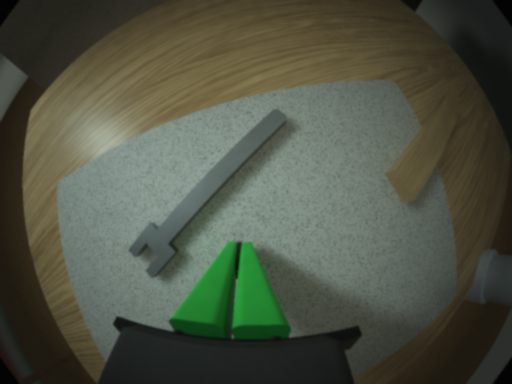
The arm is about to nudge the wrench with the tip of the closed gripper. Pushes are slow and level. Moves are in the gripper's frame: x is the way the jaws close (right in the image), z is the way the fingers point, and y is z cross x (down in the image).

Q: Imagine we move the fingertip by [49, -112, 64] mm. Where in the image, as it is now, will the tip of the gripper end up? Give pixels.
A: [298, 93]

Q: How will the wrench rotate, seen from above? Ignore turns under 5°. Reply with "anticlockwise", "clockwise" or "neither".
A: neither

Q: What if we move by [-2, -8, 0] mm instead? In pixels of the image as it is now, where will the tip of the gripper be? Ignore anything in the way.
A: [237, 239]
